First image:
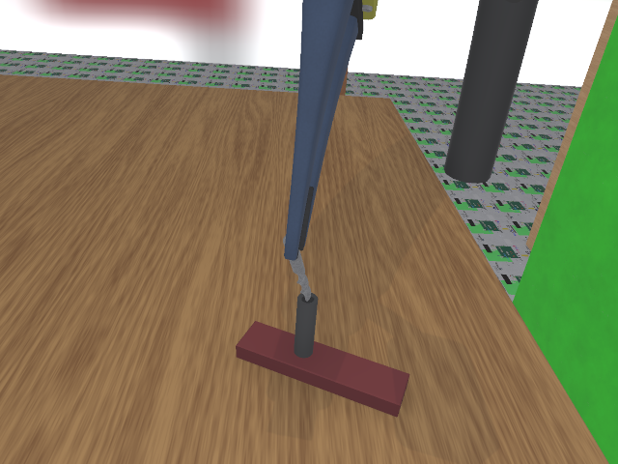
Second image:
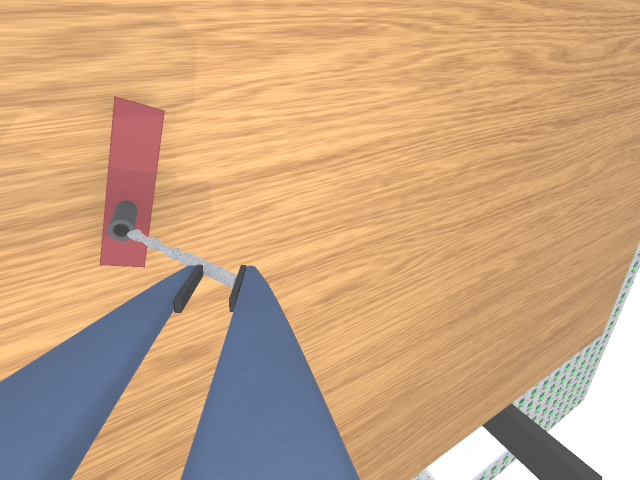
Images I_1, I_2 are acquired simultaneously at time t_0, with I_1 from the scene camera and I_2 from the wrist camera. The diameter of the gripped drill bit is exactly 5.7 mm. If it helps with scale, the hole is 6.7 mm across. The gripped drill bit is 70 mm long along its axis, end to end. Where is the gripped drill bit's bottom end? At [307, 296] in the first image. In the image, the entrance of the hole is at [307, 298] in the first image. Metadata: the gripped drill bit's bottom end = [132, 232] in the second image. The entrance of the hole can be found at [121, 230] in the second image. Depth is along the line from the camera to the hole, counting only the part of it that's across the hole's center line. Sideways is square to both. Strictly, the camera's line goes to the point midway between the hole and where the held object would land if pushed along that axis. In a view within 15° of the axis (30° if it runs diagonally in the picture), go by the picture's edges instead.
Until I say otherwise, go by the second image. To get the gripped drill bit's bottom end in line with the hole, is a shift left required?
yes
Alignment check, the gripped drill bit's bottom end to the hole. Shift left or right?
left
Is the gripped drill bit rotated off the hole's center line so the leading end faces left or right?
left
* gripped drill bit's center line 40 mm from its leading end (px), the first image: [298, 267]
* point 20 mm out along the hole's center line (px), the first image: [310, 269]
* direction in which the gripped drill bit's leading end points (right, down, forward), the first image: [0.10, 0.45, 0.89]
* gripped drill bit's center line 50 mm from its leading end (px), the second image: [202, 265]
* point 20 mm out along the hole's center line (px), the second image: [117, 244]
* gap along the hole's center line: 5.6 mm
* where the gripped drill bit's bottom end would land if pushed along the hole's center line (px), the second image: [133, 229]
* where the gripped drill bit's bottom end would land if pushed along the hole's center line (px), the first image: [306, 304]
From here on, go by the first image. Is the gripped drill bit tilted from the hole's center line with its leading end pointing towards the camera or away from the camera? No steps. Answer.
away
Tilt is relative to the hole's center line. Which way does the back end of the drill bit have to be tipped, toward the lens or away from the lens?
Away from the lens
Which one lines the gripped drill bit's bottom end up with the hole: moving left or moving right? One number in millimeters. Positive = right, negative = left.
0.4
